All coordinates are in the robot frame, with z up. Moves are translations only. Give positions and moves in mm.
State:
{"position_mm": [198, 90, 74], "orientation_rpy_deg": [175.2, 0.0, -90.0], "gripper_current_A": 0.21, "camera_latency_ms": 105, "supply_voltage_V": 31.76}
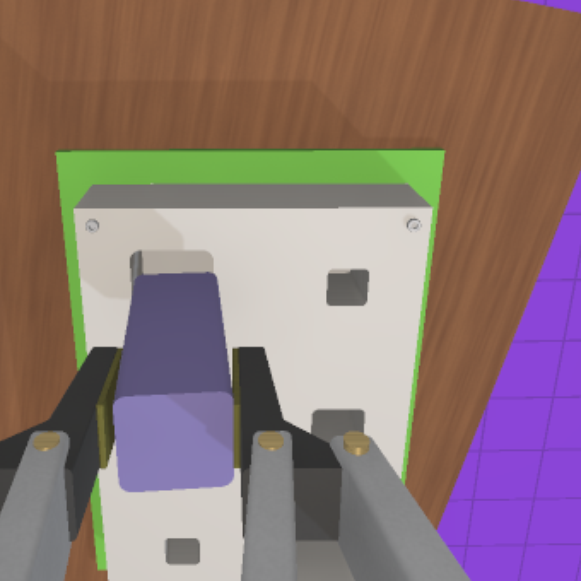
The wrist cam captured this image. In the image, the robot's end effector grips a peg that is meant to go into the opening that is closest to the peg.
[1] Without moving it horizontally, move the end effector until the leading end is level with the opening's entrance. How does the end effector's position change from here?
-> [0, 0, -9]
